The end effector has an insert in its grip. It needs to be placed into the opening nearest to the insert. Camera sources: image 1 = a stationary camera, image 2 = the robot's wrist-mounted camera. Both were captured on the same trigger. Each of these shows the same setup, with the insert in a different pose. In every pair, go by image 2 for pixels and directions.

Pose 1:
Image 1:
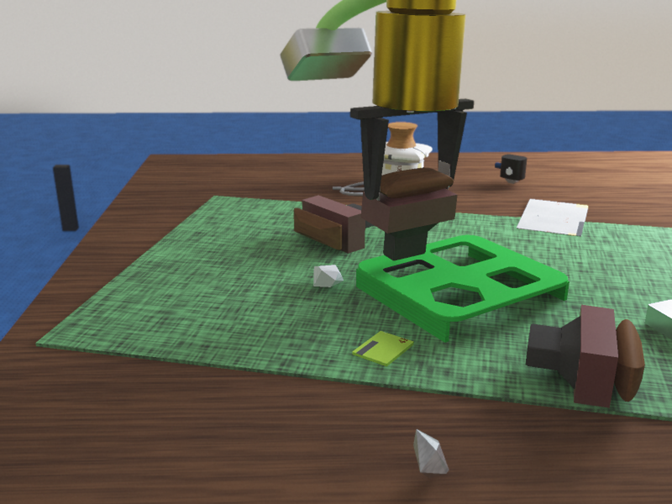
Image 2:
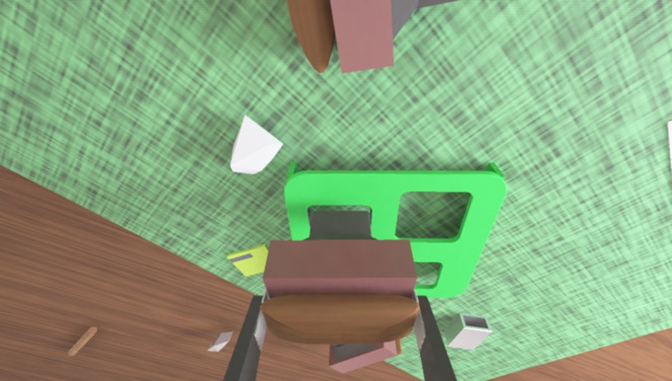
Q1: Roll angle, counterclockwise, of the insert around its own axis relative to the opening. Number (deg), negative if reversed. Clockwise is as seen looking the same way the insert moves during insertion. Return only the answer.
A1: 0
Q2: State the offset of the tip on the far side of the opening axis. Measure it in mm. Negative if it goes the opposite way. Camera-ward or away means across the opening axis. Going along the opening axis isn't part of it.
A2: -7
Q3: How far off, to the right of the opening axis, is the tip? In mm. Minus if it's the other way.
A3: 0
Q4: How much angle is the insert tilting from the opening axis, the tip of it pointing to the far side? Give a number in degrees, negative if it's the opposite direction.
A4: -3
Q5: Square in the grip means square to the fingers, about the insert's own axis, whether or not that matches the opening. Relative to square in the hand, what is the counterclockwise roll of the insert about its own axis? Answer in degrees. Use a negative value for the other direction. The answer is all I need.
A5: 1

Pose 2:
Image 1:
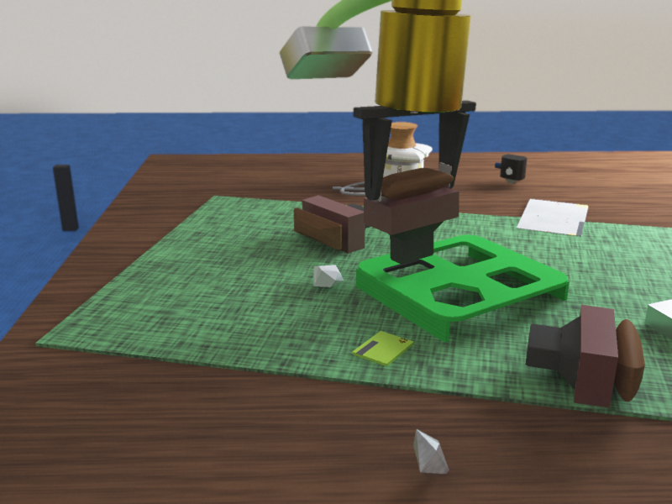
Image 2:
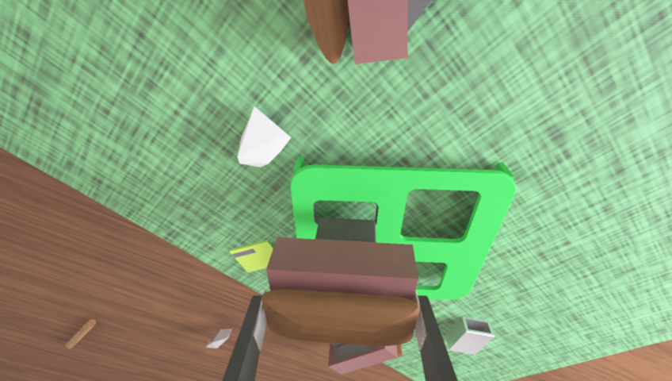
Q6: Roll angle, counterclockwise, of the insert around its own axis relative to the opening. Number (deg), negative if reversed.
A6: 0
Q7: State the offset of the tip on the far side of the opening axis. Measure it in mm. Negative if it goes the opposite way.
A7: 2
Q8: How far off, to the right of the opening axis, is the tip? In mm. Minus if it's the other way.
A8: 1
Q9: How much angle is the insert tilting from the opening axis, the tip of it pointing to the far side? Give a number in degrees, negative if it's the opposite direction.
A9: 3
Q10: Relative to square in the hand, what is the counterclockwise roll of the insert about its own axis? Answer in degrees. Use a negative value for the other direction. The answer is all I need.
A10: 0

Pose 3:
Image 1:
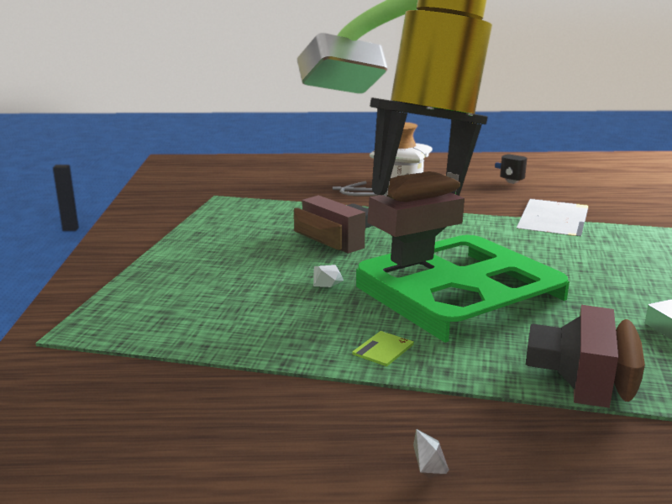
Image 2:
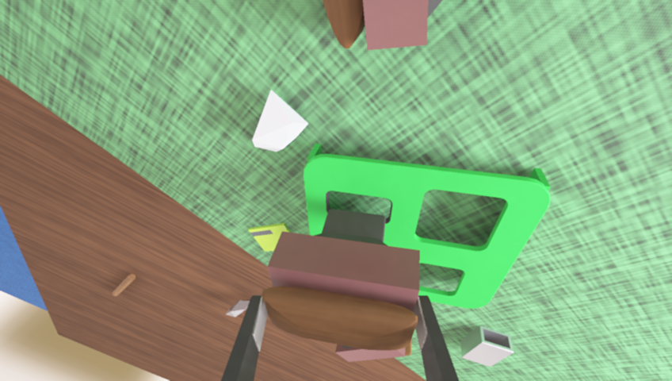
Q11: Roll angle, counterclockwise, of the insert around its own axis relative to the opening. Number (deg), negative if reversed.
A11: 0
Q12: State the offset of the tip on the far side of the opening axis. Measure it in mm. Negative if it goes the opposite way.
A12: 2
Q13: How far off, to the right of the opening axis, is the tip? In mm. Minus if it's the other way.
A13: 1
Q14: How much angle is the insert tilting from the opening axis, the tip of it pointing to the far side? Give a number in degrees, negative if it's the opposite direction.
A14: 0
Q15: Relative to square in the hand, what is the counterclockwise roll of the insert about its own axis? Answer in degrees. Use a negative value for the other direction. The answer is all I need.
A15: 0

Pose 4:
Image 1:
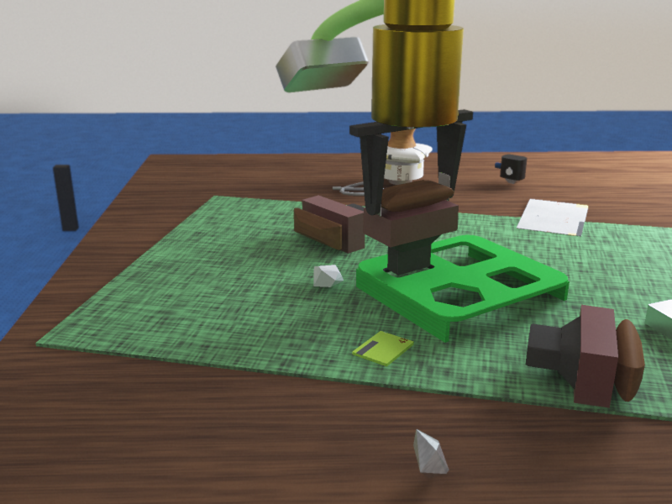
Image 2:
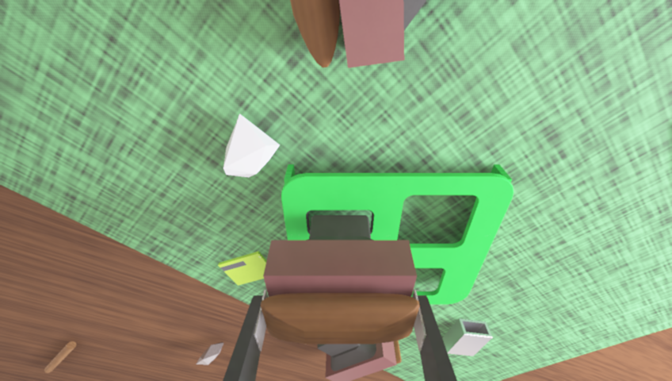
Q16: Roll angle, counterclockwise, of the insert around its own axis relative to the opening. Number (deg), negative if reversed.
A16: 0
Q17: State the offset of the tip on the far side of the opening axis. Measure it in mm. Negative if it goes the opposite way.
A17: 0
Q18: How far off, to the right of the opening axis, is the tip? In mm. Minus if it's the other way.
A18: 0
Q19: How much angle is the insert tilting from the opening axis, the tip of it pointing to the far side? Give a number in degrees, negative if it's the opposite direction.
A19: 0
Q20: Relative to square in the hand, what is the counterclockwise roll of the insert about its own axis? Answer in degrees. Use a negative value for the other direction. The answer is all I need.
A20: 0

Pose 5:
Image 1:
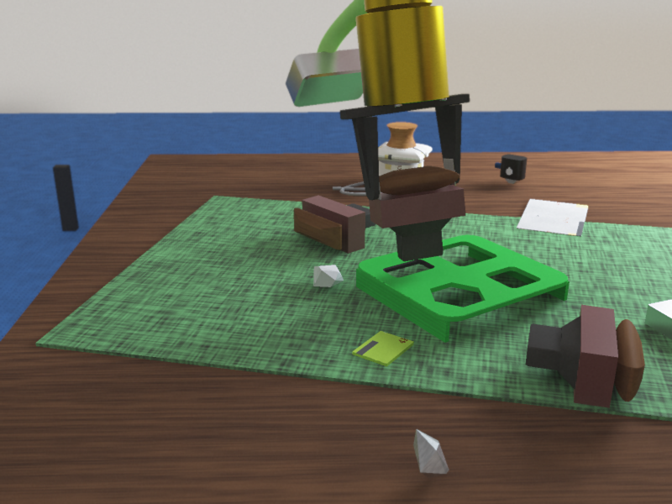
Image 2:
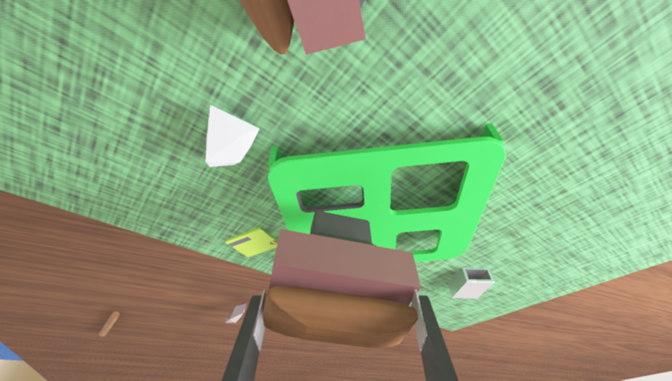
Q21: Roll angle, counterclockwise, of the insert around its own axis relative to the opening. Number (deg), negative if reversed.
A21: -20
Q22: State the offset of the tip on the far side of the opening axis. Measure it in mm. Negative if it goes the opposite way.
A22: 7
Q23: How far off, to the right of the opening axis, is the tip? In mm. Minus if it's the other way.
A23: 4
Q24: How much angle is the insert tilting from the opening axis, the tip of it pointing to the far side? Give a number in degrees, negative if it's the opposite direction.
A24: 11
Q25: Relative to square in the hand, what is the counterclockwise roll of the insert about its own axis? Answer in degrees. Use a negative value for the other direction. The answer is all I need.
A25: -14

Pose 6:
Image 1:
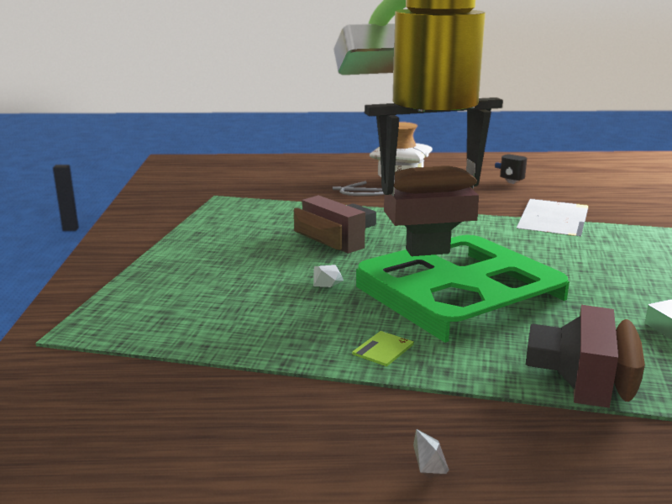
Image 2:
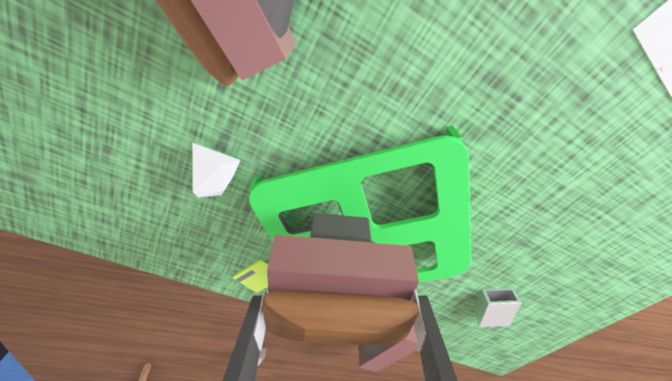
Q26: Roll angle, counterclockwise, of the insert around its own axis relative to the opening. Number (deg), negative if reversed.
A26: -23
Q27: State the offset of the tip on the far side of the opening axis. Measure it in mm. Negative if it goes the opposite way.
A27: -5
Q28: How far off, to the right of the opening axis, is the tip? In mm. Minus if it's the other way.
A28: 15
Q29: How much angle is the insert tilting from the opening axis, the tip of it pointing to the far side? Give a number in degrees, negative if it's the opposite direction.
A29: 0
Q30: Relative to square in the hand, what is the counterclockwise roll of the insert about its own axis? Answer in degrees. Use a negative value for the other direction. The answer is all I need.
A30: -7
